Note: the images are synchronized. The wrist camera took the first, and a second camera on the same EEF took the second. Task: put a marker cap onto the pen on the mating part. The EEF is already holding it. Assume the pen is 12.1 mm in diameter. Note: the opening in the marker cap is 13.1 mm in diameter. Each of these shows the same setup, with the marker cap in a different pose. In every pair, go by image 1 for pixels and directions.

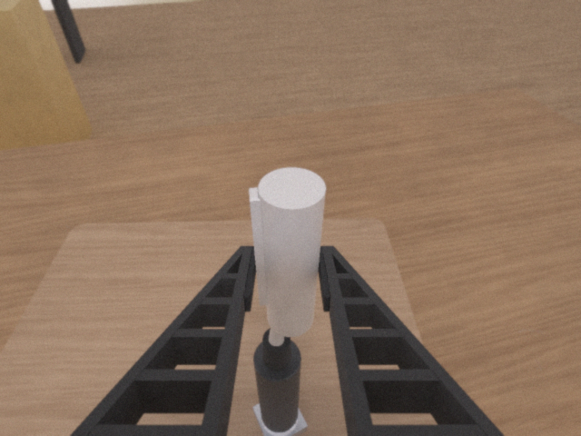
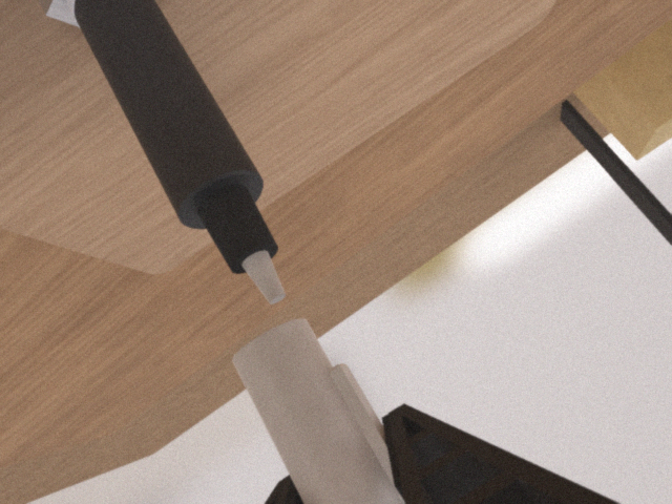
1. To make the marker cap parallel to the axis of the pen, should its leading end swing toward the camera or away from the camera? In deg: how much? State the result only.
0°

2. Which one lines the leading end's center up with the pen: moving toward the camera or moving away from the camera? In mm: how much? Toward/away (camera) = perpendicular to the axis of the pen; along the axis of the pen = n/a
0 mm
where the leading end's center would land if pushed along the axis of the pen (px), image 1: [290, 325]
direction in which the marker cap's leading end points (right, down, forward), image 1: [0.00, 0.71, 0.70]

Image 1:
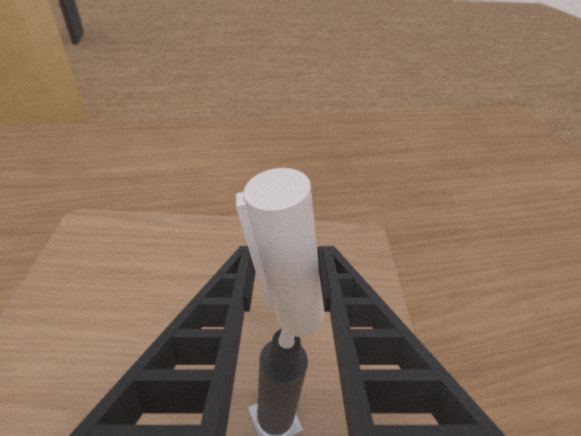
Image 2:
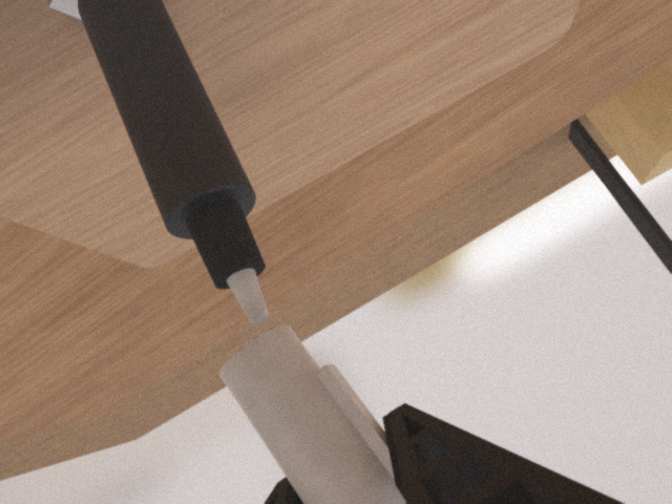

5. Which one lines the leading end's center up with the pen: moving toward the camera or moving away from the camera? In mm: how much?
toward, 3 mm
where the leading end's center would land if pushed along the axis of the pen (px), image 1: [299, 322]
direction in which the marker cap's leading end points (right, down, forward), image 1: [0.13, 0.71, 0.70]

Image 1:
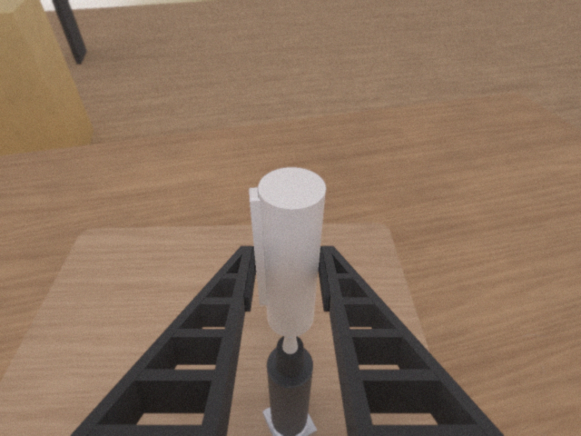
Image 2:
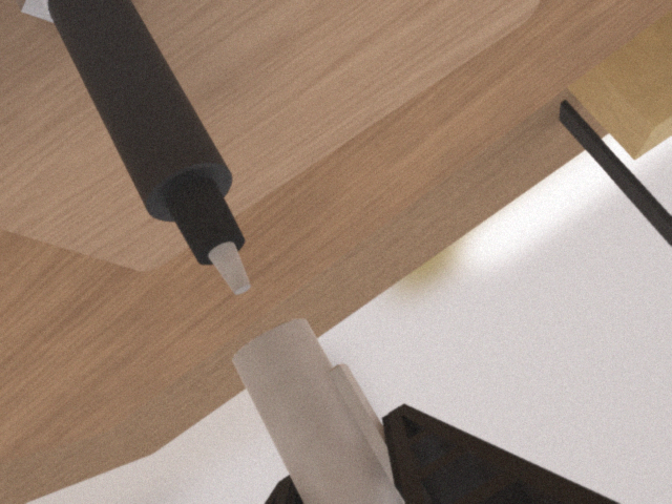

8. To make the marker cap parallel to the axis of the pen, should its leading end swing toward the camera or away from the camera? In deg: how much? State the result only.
0°

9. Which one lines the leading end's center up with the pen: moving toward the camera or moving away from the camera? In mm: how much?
0 mm
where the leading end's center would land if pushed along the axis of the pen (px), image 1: [290, 333]
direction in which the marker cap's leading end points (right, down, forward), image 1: [0.00, 0.71, 0.70]

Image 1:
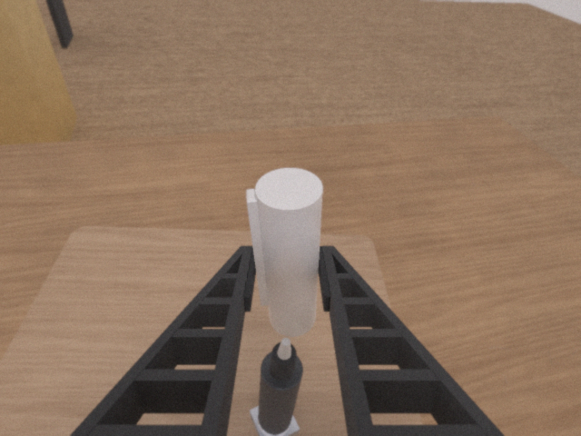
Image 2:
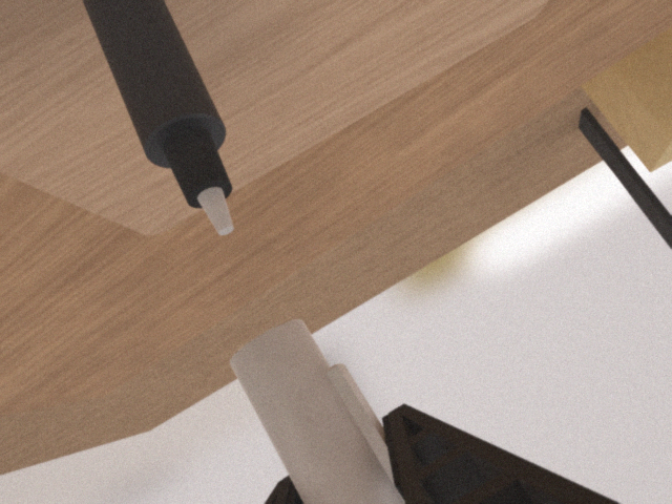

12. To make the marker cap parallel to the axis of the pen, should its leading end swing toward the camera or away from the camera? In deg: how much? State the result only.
toward, 1°

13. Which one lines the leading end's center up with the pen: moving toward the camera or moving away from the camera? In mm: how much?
away, 5 mm
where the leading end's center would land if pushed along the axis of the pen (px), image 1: [286, 353]
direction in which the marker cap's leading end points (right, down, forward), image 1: [0.03, 0.71, 0.70]
